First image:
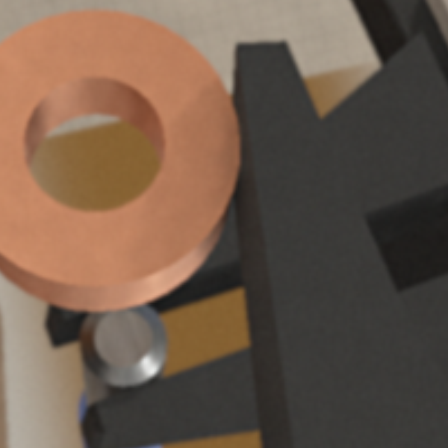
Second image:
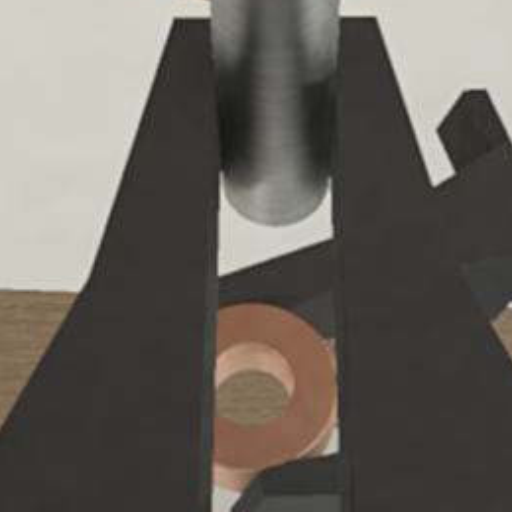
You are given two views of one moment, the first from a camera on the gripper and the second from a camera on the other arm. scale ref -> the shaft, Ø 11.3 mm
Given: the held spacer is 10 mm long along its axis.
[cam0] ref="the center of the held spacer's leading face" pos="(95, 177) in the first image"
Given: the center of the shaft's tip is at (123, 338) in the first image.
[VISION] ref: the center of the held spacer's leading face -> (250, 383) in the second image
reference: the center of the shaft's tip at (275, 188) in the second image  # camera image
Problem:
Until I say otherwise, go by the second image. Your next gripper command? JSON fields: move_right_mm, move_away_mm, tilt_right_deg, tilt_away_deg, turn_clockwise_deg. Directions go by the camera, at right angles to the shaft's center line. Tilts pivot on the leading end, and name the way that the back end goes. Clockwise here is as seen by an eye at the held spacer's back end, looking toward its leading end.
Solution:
{"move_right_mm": 3.6, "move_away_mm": -1.6, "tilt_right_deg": 0, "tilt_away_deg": 0, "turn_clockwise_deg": 0}
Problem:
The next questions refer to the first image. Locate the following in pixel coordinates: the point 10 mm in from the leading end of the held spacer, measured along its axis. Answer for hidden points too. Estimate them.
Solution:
(94, 143)
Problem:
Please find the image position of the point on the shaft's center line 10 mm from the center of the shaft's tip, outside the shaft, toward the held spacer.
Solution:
(123, 321)
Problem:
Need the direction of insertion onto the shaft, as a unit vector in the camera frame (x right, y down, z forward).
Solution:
[0.04, 0.37, 0.93]
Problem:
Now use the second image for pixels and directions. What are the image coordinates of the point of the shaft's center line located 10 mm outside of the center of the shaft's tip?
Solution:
(275, 231)
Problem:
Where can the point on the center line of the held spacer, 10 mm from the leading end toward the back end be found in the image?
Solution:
(251, 408)
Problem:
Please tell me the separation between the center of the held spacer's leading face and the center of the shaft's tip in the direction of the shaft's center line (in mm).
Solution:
60 mm
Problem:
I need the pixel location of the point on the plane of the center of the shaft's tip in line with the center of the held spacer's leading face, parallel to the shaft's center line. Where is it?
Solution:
(241, 175)
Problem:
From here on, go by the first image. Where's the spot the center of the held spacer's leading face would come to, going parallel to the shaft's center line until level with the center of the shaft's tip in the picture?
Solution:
(102, 315)
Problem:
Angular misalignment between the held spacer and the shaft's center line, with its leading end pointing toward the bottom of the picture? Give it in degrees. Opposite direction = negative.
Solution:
0
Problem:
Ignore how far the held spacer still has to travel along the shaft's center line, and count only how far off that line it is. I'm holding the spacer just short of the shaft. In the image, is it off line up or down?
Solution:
up
